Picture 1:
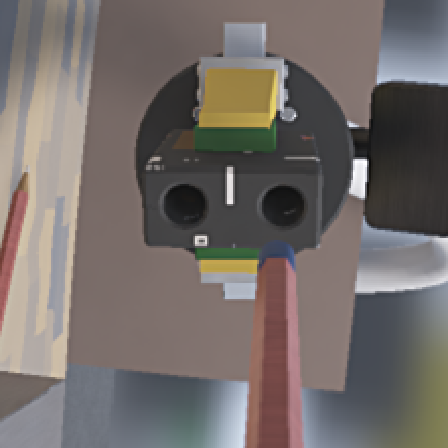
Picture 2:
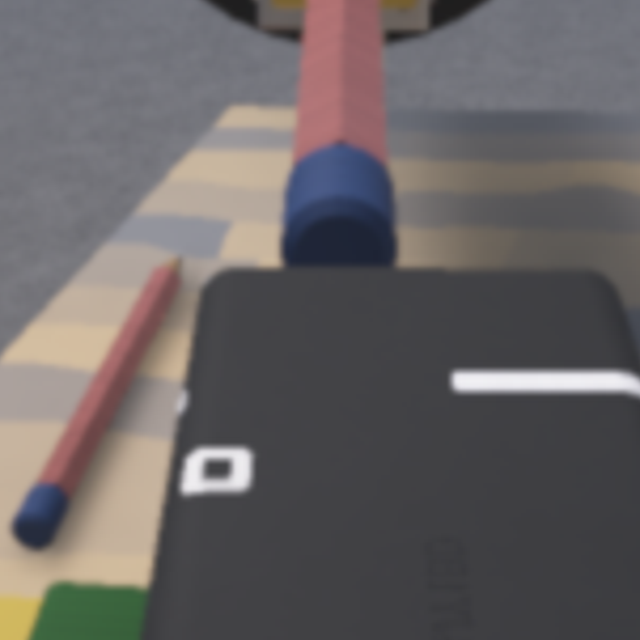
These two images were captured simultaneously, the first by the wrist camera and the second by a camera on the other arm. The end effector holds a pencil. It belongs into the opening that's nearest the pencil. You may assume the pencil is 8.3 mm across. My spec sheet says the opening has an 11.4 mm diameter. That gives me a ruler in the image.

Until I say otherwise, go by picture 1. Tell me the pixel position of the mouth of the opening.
(282, 206)

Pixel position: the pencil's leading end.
(276, 256)

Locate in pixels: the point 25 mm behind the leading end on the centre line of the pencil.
(275, 295)

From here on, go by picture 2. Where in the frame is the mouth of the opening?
(423, 428)

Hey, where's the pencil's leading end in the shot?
(338, 256)

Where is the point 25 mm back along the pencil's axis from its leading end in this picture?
(340, 132)

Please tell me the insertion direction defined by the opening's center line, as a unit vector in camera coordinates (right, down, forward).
[0.05, 0.34, -0.94]

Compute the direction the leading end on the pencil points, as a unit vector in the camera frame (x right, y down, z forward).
[0.05, 0.34, -0.94]

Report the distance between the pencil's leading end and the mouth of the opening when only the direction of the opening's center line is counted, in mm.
26.0

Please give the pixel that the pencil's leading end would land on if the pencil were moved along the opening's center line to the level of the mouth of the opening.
(337, 449)

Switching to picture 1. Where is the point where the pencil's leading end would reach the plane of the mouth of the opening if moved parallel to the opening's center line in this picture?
(277, 224)

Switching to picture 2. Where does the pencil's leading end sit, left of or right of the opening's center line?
left

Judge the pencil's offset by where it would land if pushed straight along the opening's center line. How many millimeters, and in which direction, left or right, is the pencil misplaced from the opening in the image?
4.8 mm, left

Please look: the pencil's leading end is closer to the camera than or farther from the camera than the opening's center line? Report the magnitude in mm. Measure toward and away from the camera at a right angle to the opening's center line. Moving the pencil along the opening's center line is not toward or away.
1.1 mm farther

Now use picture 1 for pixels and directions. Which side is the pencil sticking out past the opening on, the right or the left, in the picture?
left

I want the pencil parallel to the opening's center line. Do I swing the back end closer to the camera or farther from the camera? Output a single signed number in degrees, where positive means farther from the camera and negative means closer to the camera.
0
